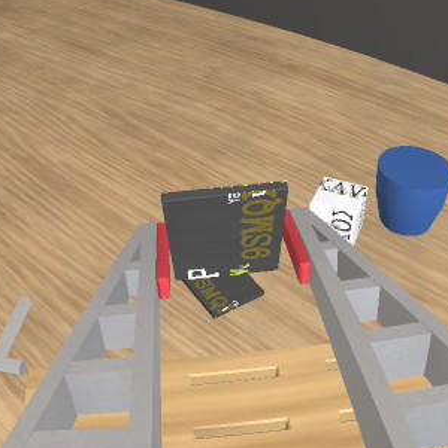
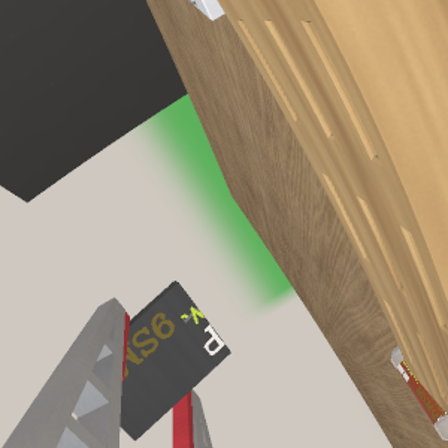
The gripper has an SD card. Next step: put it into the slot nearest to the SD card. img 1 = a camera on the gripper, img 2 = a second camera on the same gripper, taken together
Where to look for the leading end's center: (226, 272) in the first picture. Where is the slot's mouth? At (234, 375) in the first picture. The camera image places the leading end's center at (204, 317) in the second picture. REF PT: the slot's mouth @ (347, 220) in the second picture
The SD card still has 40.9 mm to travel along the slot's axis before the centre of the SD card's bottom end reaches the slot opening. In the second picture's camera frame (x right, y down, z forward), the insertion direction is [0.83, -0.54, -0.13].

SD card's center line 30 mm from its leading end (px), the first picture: (224, 196)
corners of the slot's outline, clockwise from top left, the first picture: (190, 375), (276, 367), (277, 375), (190, 383)
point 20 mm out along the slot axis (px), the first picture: (233, 330)
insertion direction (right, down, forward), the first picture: [0.04, 0.76, 0.64]
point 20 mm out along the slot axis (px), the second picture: (277, 265)
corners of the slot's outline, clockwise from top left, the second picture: (324, 175), (329, 178), (369, 261), (364, 257)
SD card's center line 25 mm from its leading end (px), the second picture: (125, 389)
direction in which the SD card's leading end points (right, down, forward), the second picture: [0.73, -0.67, 0.12]
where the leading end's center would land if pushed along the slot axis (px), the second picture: (349, 224)
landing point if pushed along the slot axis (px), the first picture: (228, 374)
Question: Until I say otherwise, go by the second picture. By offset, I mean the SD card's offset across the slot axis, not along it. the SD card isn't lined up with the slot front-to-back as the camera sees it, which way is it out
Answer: back, away from the camera
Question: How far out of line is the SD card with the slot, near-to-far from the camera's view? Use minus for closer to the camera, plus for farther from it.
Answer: +1.2 mm
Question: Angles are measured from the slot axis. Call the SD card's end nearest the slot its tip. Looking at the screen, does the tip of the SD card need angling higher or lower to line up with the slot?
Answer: Lower
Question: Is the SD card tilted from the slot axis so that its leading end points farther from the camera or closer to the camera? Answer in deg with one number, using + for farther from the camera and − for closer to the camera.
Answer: +14
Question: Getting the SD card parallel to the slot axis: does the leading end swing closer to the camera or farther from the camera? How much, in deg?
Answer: closer, 14 deg
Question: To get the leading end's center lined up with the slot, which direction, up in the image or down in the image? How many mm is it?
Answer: up, 0.9 mm
